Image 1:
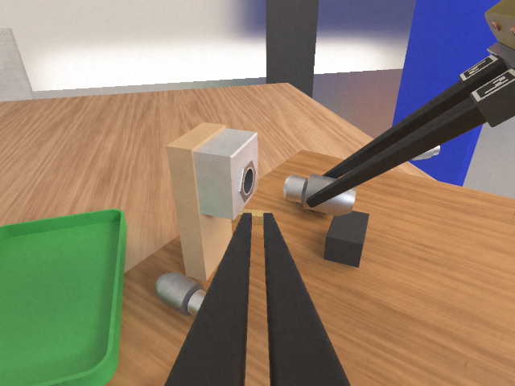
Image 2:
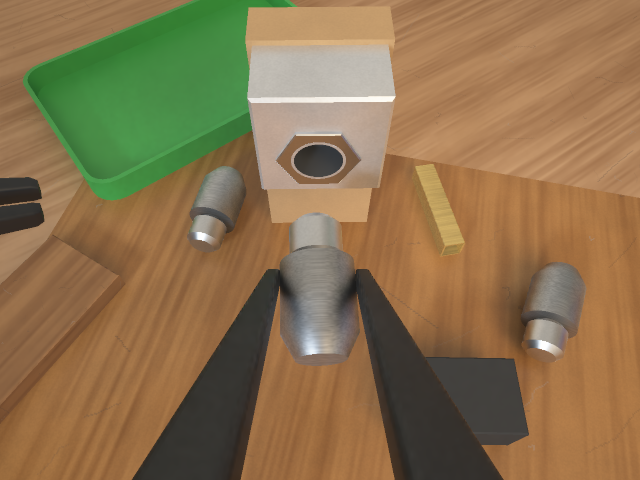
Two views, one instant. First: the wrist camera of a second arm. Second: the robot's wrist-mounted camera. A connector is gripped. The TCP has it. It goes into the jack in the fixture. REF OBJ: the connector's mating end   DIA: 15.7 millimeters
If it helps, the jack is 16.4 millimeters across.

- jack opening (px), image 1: [248, 181]
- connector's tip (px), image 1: [285, 186]
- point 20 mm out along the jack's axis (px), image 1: [278, 186]
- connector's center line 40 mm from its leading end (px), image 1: [351, 200]
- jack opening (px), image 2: [318, 161]
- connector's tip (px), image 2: [315, 221]
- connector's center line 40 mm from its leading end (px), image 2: [321, 354]
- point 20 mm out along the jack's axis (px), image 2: [319, 211]
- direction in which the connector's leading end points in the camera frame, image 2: [-0.04, -0.89, 0.45]
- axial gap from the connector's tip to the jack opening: 25.0 mm
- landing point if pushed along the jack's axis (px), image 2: [314, 158]
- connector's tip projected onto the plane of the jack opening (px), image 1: [247, 179]

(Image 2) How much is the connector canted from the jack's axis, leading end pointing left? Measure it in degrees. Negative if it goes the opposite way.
1.7

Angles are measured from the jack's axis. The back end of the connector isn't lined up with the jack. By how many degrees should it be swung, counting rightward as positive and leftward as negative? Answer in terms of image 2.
-1.7°

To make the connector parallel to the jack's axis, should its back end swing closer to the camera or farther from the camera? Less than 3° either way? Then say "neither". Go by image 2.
closer

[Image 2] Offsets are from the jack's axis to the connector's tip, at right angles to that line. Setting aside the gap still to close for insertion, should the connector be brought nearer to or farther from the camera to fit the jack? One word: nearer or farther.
farther

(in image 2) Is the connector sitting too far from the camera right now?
No
